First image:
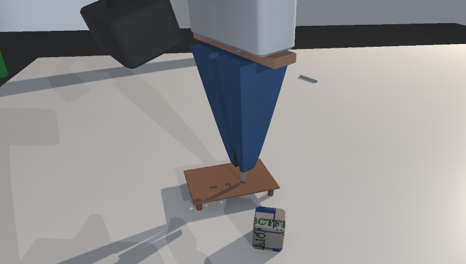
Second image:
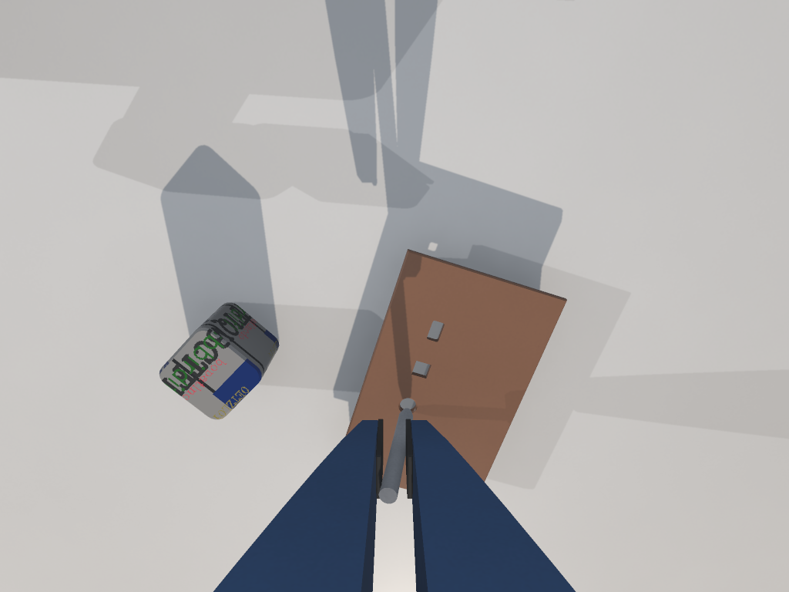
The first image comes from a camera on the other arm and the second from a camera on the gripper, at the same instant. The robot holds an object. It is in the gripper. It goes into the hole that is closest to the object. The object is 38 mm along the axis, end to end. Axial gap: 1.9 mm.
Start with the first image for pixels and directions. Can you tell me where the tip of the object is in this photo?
[242, 180]
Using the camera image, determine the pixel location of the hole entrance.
[241, 182]
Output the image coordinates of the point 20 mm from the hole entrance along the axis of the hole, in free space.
[242, 163]
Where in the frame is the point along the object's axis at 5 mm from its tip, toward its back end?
[243, 176]
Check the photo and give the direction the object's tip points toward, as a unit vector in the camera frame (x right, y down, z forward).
[-0.06, 0.80, 0.59]
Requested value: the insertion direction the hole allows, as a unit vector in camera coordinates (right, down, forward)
[-0.01, 0.88, 0.48]
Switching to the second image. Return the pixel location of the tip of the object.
[407, 412]
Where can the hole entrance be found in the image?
[407, 406]
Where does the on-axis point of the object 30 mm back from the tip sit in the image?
[392, 474]
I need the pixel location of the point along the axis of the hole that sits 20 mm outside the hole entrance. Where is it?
[409, 446]
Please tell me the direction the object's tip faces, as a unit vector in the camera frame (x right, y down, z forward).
[0.14, -0.27, 0.95]
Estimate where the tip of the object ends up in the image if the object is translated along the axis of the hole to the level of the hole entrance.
[406, 408]
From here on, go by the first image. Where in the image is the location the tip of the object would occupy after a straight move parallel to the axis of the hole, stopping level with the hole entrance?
[242, 182]
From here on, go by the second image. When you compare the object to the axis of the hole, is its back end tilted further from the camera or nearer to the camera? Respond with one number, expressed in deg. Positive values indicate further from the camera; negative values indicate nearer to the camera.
-3
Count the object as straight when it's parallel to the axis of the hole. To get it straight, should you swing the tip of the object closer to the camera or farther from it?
closer
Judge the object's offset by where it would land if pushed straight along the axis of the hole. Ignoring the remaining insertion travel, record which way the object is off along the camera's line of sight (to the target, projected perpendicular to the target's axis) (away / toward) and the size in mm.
Away, 0.9 mm
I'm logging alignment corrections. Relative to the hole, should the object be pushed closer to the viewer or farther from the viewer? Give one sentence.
It should be pushed closer to the viewer.
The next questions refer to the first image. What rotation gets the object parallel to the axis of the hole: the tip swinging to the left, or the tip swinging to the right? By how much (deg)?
right, 3°
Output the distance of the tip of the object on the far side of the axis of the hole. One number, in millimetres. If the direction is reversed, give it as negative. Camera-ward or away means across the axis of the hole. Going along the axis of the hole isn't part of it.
+0.3
